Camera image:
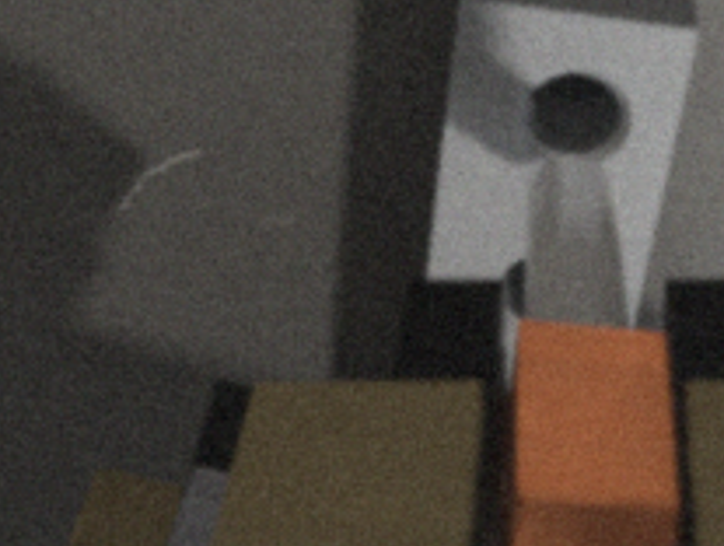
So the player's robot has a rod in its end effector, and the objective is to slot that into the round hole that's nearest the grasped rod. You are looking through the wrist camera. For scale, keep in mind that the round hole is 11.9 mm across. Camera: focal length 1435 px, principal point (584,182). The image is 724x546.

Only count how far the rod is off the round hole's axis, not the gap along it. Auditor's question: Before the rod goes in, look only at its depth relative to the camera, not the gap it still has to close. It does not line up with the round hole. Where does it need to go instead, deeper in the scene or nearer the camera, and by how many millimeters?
Nearer the camera, 6 mm
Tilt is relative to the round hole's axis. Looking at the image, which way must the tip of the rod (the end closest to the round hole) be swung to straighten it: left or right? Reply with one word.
right
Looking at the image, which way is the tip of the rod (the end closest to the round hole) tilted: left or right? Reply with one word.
left
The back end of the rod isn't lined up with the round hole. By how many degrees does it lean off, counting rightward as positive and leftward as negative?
+2.0°
